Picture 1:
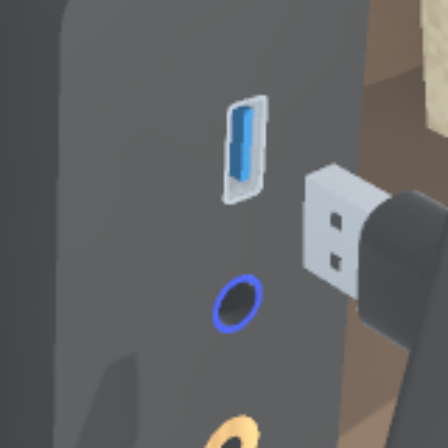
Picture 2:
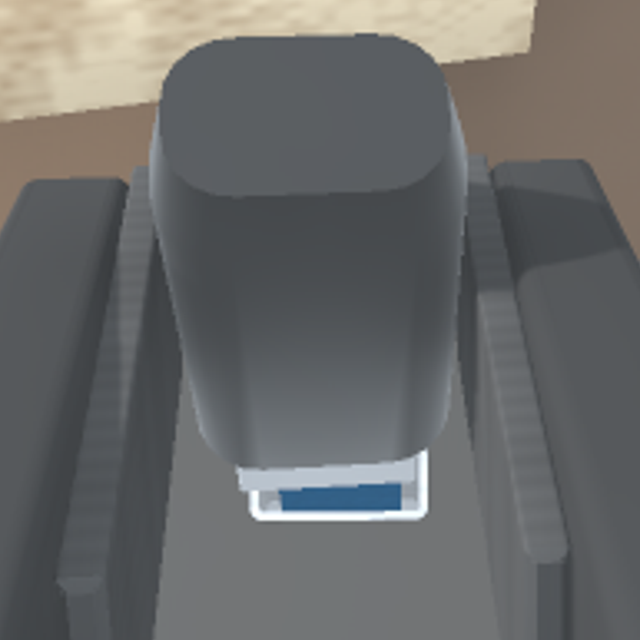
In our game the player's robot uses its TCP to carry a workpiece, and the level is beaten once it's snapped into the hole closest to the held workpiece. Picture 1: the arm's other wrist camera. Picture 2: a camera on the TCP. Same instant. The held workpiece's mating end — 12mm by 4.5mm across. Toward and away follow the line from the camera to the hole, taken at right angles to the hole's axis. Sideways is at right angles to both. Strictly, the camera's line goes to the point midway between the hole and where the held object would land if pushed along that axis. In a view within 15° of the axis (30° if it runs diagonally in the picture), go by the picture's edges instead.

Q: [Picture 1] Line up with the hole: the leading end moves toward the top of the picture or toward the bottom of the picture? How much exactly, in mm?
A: Up, 2 mm
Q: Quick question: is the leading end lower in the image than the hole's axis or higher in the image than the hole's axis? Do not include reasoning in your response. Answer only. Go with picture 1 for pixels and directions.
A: Lower
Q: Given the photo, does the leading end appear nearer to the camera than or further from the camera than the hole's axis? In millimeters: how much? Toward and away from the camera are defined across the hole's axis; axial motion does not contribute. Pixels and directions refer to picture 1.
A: Nearer, 4 mm
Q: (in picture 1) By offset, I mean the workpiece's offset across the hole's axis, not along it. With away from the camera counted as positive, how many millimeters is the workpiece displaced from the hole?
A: -4 mm
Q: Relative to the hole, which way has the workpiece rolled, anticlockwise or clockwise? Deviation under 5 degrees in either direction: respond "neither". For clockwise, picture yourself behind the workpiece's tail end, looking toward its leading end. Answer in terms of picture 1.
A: neither
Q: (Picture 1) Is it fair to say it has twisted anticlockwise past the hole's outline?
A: Yes
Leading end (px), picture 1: (317, 214)
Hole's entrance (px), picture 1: (245, 149)
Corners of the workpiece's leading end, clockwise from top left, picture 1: (303, 175), (333, 162), (331, 253), (301, 267)
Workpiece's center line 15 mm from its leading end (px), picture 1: (407, 267)
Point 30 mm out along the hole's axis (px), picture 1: (414, 247)
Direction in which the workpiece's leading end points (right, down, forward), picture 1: [-0.74, -0.27, 0.61]
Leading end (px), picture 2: (327, 456)
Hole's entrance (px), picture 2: (340, 482)
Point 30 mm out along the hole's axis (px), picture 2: (332, 336)
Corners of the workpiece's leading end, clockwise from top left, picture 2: (239, 431), (412, 421), (416, 482), (240, 493)
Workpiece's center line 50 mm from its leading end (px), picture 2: (306, 120)
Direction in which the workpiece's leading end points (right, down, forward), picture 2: [-0.13, 0.42, 0.90]
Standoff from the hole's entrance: 18 mm
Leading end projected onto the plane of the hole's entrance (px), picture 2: (332, 535)
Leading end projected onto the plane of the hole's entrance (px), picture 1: (217, 155)
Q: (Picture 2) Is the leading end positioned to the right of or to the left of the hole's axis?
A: Left
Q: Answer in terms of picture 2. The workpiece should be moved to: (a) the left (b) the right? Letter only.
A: b
